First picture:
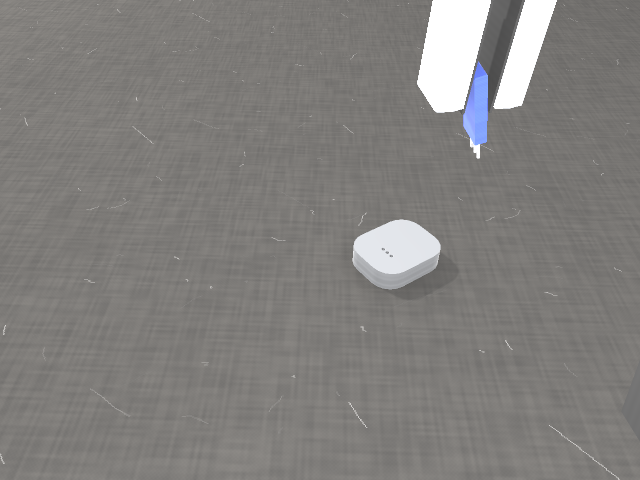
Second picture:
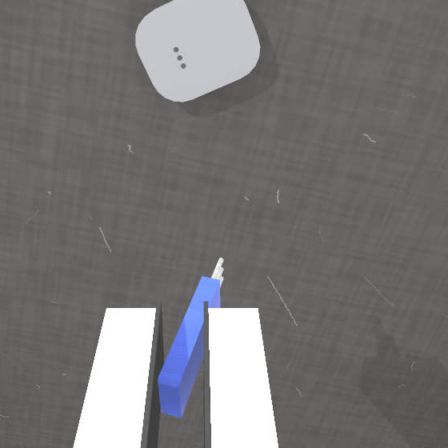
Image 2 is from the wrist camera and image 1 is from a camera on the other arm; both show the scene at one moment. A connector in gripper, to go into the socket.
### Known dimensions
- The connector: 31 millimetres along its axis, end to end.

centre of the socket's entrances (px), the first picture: (387, 252)
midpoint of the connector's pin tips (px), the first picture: (475, 151)
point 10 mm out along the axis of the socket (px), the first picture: (389, 233)
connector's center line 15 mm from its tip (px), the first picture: (475, 114)
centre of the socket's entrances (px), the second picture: (179, 58)
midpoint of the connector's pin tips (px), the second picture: (221, 268)
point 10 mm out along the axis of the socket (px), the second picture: (177, 64)
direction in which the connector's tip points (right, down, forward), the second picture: [0.29, -0.57, 0.77]
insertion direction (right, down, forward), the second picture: [0.03, -0.44, 0.90]
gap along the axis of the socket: 0.0652 m
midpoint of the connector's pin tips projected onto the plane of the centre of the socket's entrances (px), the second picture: (219, 157)
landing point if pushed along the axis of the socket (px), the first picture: (441, 302)
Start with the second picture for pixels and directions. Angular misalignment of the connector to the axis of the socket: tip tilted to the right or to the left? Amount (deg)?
15° right
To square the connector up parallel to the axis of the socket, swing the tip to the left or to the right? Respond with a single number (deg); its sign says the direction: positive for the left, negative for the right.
15
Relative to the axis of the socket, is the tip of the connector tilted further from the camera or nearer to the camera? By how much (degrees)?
12° nearer
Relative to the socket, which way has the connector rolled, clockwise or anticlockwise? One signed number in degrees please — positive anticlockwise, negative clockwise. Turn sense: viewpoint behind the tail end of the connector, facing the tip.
-24
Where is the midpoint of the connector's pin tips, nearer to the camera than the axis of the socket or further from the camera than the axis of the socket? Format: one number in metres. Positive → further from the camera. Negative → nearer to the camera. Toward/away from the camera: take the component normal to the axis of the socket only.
0.0293
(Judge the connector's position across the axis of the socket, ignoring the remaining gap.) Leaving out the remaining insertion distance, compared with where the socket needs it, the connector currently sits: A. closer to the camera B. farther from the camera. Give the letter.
B
